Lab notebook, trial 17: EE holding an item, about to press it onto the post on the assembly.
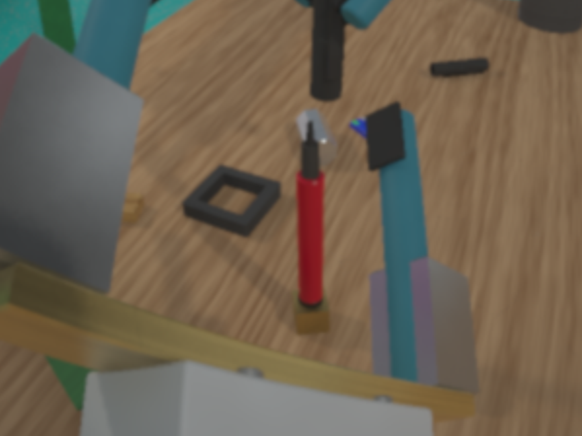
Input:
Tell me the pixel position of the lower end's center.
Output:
[325, 94]
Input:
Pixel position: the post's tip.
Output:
[310, 122]
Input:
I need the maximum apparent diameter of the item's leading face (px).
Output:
32 px
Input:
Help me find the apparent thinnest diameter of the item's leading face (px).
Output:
15 px
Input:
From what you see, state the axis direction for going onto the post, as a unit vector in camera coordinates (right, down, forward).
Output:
[0.00, 0.90, 0.44]
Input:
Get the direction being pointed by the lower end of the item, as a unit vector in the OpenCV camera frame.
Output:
[-0.04, 0.91, 0.42]
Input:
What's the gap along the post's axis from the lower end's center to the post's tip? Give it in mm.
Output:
10.3 mm
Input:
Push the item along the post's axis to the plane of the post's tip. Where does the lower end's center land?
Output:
[325, 117]
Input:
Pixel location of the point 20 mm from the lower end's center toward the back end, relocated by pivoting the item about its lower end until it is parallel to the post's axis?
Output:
[326, 47]
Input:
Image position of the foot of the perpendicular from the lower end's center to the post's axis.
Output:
[310, 99]
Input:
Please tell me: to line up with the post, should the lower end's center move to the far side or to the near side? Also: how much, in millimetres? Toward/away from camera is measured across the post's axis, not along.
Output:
Near side, 3.7 mm
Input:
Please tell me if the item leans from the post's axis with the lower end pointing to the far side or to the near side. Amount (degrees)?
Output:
Near side, 0.8°
